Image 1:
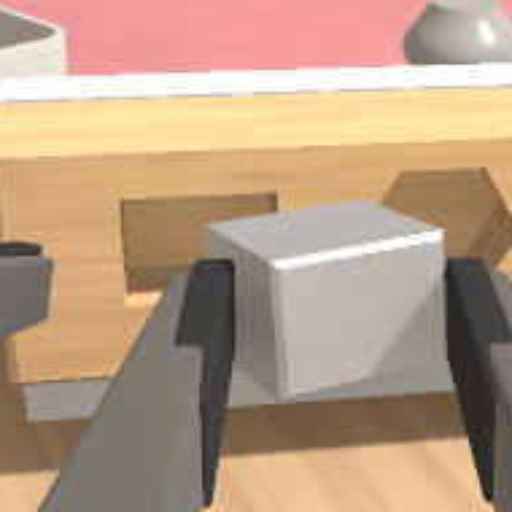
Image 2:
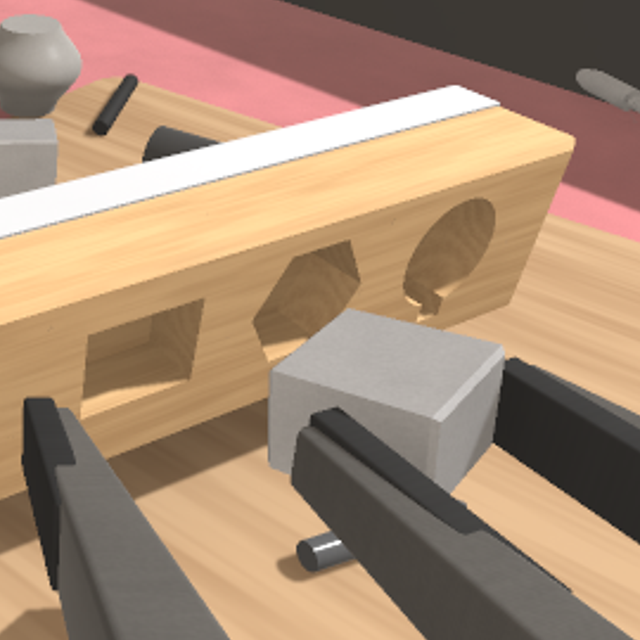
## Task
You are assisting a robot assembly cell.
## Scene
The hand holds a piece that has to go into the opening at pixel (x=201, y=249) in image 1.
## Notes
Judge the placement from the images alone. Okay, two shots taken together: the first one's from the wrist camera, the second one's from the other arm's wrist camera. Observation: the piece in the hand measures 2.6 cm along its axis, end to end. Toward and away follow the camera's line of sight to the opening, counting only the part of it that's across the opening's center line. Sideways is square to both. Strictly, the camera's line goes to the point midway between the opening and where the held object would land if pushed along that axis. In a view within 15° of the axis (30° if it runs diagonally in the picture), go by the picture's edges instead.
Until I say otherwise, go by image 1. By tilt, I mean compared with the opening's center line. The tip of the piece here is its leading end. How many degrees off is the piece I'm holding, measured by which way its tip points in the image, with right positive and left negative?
-18°
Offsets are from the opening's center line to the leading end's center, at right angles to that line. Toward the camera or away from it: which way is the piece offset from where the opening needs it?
Toward
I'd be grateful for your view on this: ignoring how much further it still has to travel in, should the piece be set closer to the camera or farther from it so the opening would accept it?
farther
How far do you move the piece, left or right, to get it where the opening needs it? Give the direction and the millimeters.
12.9 mm left
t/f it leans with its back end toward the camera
true
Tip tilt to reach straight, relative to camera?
10° toward the camera.
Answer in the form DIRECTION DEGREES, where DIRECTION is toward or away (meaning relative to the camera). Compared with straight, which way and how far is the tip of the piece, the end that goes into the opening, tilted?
away 10
